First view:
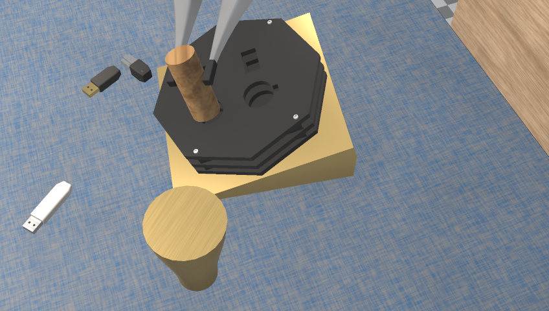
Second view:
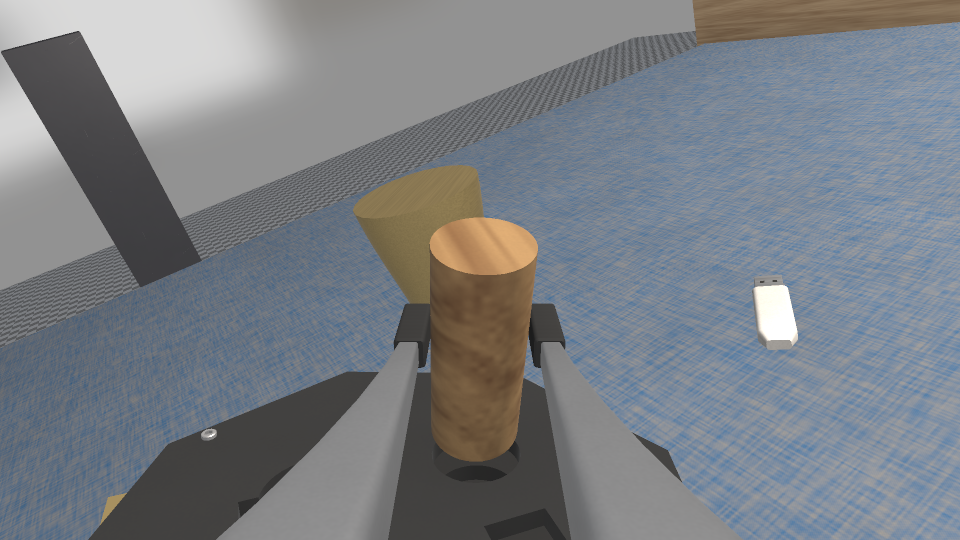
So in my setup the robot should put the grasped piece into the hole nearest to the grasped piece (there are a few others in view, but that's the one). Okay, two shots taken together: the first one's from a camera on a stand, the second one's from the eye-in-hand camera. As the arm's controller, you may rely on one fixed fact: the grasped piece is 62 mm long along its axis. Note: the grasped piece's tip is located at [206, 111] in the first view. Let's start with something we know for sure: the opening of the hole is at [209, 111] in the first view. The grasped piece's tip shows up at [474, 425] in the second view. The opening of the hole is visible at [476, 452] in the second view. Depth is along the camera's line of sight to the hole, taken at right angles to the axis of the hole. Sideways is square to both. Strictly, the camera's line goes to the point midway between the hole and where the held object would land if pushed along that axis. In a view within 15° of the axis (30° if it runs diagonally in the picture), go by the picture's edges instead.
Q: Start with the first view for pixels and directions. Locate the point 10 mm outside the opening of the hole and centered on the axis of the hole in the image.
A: [205, 105]

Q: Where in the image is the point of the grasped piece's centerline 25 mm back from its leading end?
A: [196, 90]

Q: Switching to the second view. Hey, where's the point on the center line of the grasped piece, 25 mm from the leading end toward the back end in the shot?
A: [477, 362]

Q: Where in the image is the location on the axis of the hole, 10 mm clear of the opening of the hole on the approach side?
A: [475, 423]

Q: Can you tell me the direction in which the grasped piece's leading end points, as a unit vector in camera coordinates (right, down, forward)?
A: [-0.04, 0.83, 0.56]

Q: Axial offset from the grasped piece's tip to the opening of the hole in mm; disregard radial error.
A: 6 mm

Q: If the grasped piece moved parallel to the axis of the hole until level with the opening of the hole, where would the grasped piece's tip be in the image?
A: [474, 443]

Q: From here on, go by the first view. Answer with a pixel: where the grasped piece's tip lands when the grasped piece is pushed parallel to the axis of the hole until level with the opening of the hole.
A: [209, 115]

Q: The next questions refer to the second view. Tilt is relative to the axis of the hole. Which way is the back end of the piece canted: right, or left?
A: It's canted right.

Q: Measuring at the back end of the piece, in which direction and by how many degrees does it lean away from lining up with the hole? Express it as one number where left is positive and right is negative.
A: -2.2°

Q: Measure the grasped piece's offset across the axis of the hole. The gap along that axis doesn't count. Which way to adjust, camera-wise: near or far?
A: Near.

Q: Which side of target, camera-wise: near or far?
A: Far.

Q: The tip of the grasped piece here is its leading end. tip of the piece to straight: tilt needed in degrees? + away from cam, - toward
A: -14.4°

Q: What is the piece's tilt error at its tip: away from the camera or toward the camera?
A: The tip is off by 14.4° away from the camera.

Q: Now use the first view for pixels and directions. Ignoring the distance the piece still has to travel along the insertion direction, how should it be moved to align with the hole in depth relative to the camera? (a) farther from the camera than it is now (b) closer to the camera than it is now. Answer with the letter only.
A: a

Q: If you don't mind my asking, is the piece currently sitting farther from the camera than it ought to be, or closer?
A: closer
